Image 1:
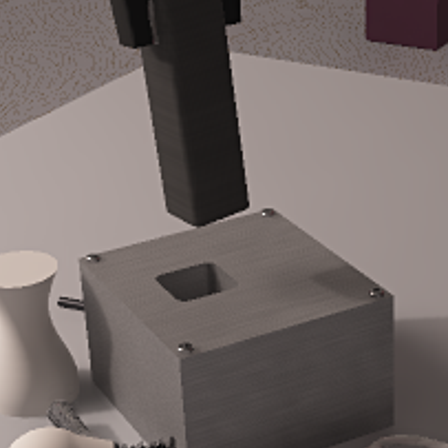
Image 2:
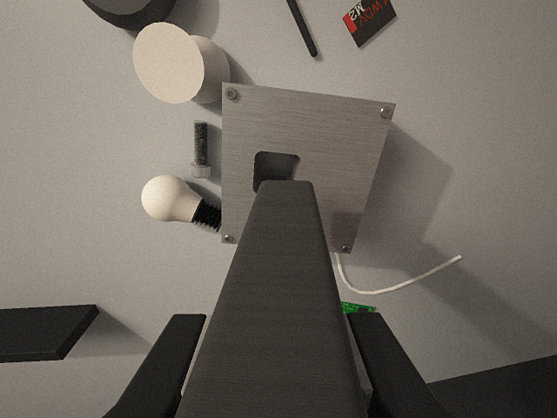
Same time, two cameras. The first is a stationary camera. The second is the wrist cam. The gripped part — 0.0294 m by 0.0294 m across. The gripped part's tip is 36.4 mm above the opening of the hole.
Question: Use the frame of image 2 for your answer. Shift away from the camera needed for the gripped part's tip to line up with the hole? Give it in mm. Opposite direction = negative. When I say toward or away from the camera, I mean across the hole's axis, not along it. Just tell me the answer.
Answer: -5.4
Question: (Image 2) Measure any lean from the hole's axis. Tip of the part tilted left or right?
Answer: Right
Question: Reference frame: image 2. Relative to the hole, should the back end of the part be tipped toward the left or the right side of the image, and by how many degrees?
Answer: Toward the right side, 3 degrees
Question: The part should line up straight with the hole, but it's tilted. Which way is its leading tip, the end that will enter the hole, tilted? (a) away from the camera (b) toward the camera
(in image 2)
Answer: a
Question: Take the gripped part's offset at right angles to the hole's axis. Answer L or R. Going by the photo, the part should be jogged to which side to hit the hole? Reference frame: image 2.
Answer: L
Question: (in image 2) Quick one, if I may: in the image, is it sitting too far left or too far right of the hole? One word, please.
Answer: right
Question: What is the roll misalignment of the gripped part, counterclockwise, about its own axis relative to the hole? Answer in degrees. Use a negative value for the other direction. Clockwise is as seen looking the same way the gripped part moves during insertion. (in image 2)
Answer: 6
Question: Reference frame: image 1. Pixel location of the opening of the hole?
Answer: x=196, y=281
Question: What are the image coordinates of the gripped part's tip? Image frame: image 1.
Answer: x=207, y=208
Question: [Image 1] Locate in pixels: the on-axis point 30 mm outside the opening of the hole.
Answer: x=192, y=221
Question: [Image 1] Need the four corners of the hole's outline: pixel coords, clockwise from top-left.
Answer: x=152, y=277, x=212, y=260, x=242, y=286, x=180, y=303
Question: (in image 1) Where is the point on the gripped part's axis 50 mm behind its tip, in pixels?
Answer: x=192, y=102
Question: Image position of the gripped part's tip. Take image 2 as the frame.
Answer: x=286, y=205
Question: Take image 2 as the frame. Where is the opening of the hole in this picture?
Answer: x=276, y=175
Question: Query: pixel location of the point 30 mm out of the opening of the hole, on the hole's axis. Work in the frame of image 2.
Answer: x=276, y=192
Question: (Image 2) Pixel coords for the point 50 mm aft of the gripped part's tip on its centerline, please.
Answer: x=283, y=259
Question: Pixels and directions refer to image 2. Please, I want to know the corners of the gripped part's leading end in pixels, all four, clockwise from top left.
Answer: x=259, y=179, x=314, y=180, x=310, y=228, x=261, y=227
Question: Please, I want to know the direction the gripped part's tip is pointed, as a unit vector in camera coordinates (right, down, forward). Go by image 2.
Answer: [0.05, -0.42, 0.91]
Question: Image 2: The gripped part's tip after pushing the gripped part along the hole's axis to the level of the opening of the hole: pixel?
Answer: x=284, y=182
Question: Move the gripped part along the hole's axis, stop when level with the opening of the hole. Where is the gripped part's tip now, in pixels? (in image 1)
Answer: x=212, y=281
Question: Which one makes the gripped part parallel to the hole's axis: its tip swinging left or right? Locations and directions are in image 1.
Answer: Left
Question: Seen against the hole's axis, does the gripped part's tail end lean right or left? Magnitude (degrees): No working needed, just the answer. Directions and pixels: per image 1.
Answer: Left, 4 deg
